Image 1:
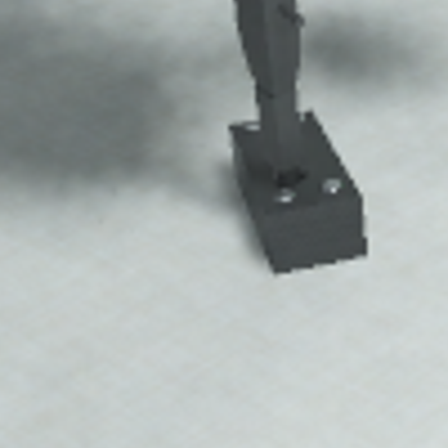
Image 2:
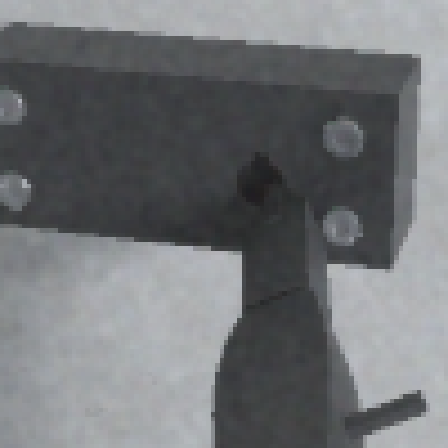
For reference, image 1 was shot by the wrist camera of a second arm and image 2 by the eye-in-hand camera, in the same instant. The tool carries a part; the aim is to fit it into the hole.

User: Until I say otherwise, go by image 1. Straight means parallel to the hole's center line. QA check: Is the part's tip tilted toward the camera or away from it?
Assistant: The tip is tilted 15° away from the camera.
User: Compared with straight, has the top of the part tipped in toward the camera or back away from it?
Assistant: It has tipped 15 degrees in toward the camera.
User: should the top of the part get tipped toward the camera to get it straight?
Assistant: no
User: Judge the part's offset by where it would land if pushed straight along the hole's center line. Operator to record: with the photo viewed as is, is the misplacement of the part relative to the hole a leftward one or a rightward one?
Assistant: Leftward
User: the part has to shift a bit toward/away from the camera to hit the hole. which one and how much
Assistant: away, 3.1 mm
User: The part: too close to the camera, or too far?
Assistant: Too close
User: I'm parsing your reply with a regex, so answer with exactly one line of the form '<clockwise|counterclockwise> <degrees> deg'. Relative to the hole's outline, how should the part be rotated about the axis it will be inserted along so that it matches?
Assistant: clockwise 24 deg
